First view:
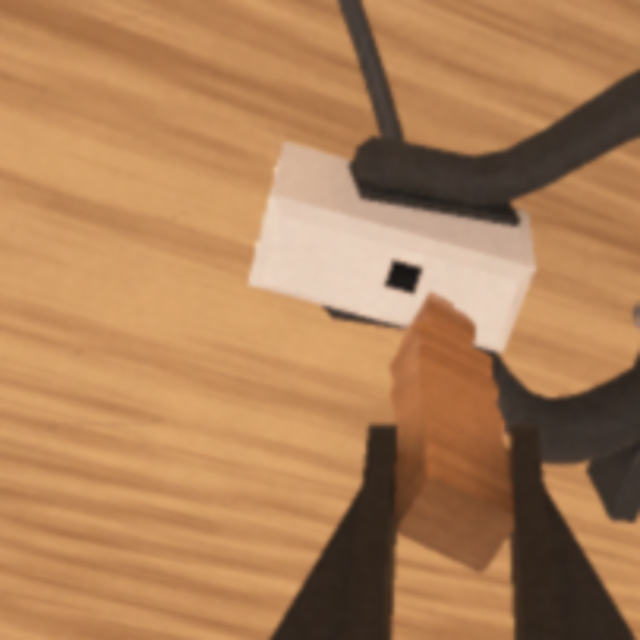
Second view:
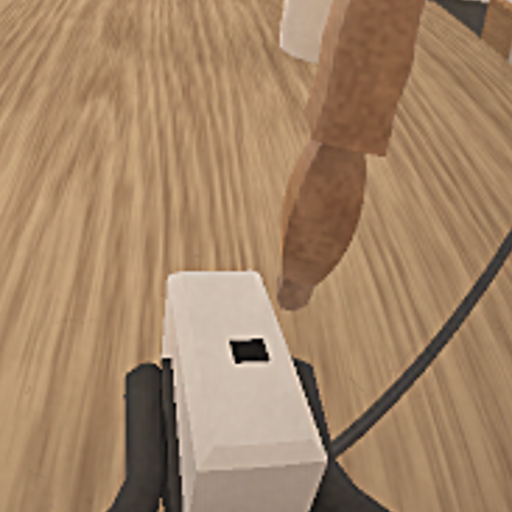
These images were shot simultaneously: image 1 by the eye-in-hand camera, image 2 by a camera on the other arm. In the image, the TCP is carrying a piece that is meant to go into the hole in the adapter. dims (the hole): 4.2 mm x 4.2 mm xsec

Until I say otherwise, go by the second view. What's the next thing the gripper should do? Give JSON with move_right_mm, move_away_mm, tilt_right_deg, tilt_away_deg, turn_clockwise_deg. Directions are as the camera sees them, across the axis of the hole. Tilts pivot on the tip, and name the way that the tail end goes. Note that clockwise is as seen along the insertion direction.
{"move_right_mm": -3.6, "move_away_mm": 2.9, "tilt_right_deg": -8, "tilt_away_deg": -3, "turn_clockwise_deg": -13}
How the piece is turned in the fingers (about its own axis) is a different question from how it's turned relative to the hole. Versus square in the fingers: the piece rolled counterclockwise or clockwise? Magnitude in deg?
Can't tell exactly from this view: probably between 51 degrees clockwise and 21 degrees clockwise. A closer look or another angle would help.
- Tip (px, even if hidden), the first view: (434, 303)
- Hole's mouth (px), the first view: (403, 277)
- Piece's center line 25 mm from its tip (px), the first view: (442, 375)
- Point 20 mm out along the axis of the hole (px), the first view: (401, 348)
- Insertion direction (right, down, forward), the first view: [-0.01, -0.57, 0.82]
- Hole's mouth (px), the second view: (249, 350)
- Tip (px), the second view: (287, 305)
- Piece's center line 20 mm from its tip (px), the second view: (338, 146)
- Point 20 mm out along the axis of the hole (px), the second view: (270, 214)
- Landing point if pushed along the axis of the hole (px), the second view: (274, 369)
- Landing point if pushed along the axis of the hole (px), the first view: (434, 269)
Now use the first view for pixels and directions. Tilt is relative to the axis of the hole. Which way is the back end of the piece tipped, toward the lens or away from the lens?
Toward the lens
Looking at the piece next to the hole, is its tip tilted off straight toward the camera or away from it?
Its tip is tilted off away from the camera.
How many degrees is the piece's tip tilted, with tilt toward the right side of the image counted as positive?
-2°
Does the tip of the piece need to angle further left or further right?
Further right
